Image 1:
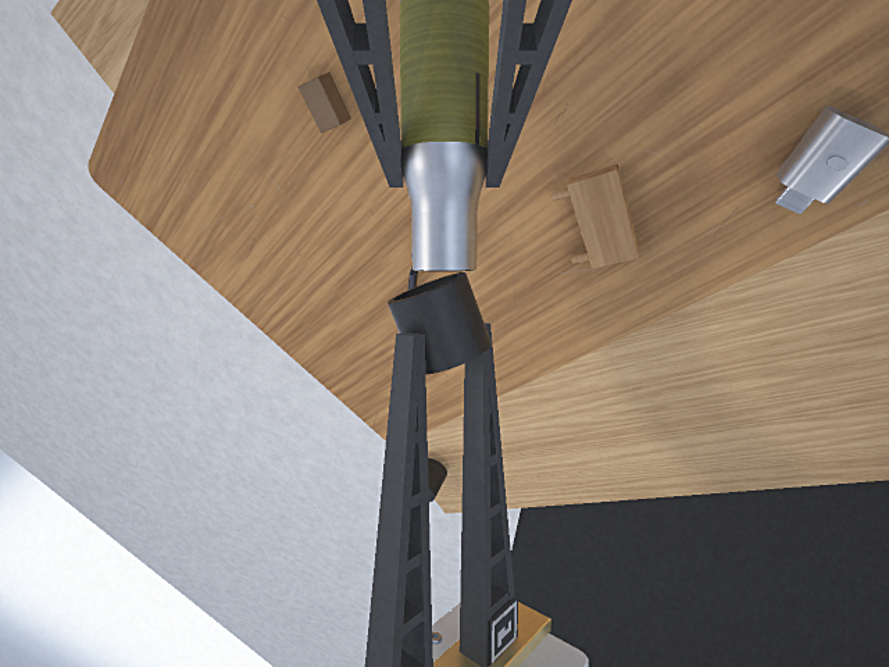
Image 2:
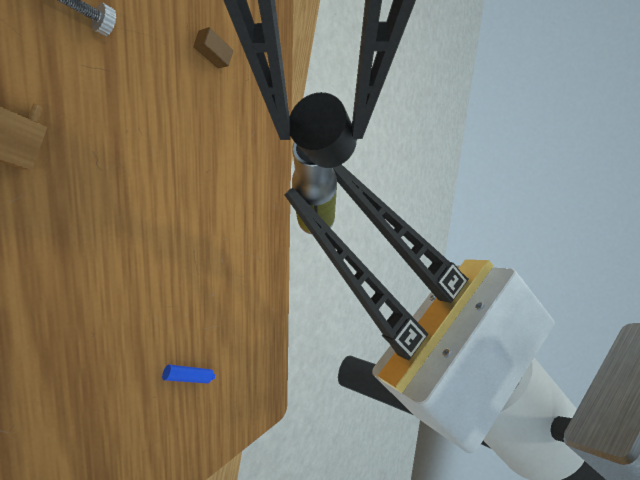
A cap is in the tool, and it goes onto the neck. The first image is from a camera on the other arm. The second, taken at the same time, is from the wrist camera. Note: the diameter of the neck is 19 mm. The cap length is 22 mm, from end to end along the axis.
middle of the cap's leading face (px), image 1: (426, 287)
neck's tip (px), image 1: (444, 270)
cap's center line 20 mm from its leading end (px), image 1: (450, 350)
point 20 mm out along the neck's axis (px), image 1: (444, 337)
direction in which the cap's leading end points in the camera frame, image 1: [-0.35, -0.91, -0.20]
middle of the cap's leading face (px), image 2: (330, 142)
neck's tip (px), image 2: (312, 148)
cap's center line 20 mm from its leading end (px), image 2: (317, 122)
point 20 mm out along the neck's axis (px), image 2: (311, 118)
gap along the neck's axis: 4.5 mm
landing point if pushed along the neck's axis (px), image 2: (330, 148)
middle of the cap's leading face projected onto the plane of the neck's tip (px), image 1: (426, 271)
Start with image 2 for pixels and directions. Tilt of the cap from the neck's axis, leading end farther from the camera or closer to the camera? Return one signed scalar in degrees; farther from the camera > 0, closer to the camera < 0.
13
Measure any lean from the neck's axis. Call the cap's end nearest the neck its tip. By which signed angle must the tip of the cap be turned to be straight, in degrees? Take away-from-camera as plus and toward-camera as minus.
-13°
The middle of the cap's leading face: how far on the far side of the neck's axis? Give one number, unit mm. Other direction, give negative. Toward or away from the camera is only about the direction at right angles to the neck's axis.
-0.3
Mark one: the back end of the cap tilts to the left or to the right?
left
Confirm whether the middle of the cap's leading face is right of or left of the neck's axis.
right
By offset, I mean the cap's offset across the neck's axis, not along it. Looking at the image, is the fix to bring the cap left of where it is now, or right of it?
The fix is to bring it left.
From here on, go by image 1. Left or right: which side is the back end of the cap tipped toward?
Right
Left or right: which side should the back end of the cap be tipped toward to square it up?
Left
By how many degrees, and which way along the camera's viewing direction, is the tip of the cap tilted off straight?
3° toward the camera
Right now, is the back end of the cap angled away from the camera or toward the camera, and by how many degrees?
Away from the camera, 3 degrees
